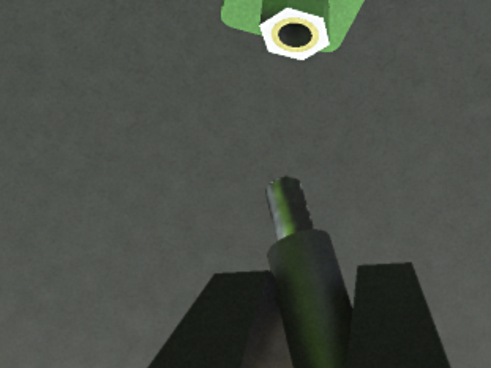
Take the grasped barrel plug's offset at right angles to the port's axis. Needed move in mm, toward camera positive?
2.3 mm

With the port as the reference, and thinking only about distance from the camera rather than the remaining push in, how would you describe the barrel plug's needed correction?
Closer to the camera

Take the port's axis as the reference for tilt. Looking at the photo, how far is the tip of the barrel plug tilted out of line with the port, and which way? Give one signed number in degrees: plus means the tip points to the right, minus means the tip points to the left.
-15.6°

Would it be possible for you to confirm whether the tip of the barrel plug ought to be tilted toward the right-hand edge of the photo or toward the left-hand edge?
It ought to be tilted toward the right-hand edge.

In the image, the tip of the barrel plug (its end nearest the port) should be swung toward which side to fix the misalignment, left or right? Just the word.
right

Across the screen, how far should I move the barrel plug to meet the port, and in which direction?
0.7 mm to the right
